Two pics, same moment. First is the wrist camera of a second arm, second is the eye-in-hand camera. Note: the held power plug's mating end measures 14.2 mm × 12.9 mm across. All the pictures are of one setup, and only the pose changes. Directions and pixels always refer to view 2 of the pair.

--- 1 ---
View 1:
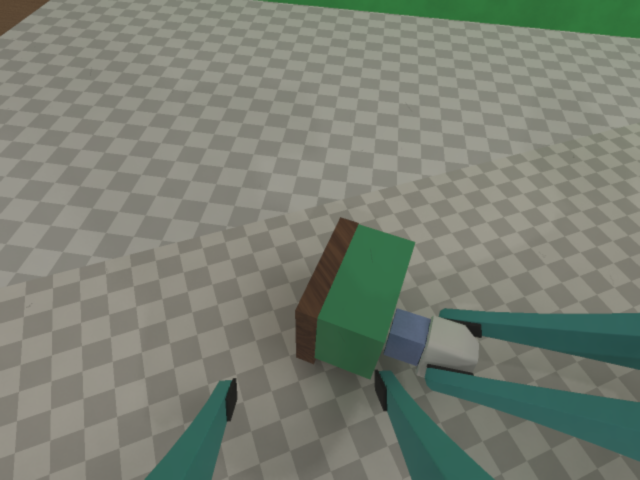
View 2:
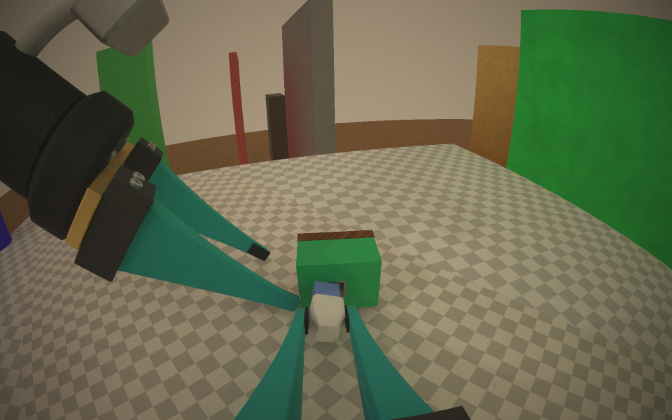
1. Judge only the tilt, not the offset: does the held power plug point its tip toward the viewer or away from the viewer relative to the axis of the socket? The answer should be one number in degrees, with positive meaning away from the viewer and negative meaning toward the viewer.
+3
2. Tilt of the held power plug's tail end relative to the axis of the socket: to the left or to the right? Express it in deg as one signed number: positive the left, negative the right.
0
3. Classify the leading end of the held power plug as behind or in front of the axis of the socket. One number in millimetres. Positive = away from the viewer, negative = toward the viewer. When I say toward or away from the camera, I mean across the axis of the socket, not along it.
-2.0
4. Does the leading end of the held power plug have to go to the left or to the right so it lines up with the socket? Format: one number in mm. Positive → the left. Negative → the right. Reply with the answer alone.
-4.4
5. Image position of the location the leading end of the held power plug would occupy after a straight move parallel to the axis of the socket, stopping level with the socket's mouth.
[323, 290]

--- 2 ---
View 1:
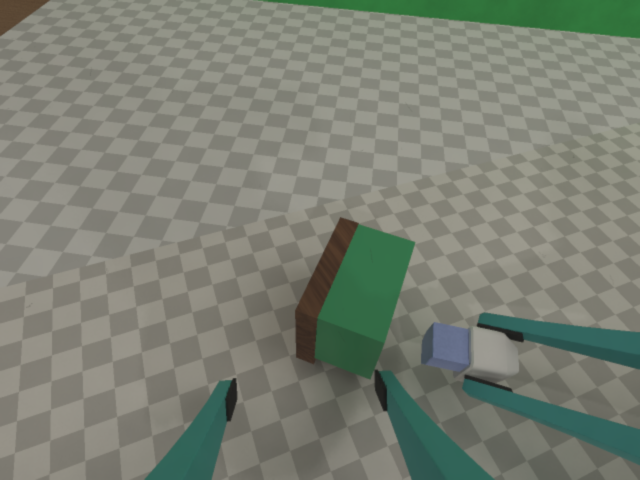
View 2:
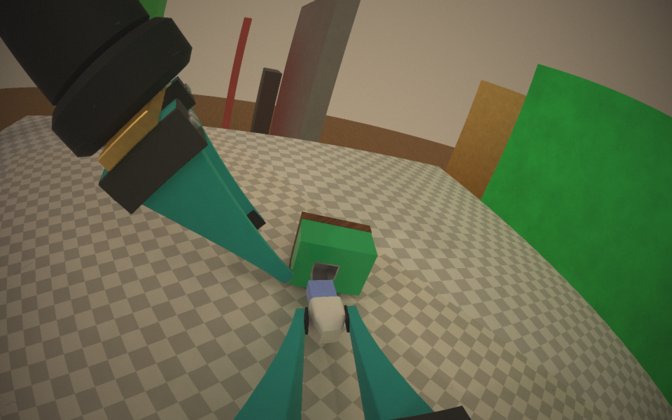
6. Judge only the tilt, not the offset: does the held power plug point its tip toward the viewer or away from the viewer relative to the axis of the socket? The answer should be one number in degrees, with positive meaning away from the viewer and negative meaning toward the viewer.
-6
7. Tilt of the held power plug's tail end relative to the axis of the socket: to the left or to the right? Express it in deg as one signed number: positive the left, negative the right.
-10
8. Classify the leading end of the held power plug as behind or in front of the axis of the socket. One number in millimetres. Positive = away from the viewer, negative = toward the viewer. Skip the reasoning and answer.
-3.4
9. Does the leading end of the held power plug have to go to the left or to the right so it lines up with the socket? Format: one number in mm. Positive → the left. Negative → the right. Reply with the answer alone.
-3.4
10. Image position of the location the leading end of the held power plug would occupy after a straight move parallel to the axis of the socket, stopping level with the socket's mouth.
[317, 270]
